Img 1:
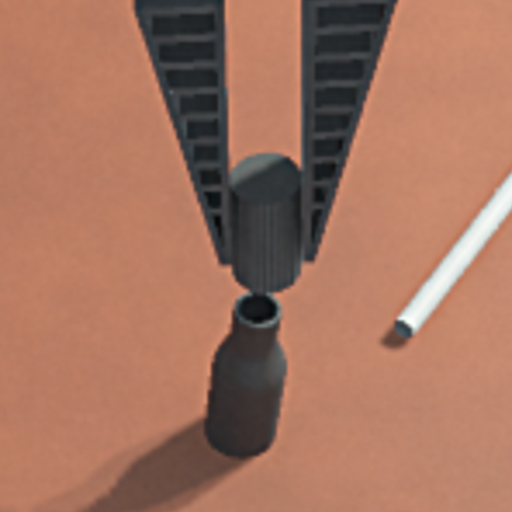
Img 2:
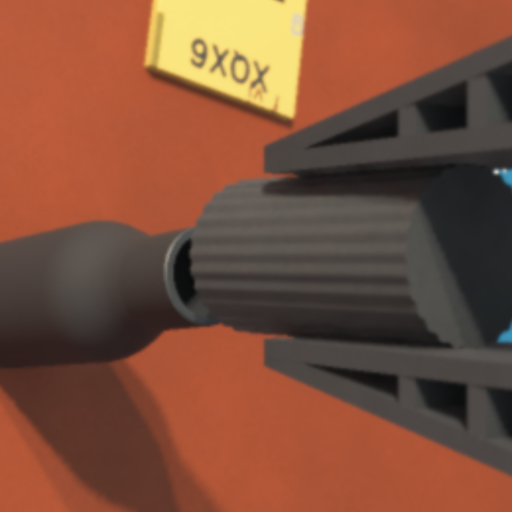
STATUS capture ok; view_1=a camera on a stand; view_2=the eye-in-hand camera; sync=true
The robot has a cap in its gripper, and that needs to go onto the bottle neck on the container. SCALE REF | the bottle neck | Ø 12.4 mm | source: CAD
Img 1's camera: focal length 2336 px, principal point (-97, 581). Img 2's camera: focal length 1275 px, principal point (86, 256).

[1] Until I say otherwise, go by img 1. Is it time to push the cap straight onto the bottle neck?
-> No. Tilt the cap's back end 6 degrees right, pivoting on its leading end. Move the cap 0.8 mm left and 2.9 mm toward the camera. Then slide it straight on.
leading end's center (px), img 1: (266, 268)
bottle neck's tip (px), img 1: (257, 308)
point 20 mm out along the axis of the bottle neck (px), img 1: (265, 254)
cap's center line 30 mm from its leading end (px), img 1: (265, 182)
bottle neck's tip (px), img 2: (206, 275)
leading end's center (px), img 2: (251, 256)
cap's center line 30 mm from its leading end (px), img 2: (459, 256)
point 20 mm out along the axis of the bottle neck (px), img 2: (320, 258)
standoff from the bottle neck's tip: 11.8 mm
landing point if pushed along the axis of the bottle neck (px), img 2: (187, 266)
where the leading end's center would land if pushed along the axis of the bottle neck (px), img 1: (262, 300)
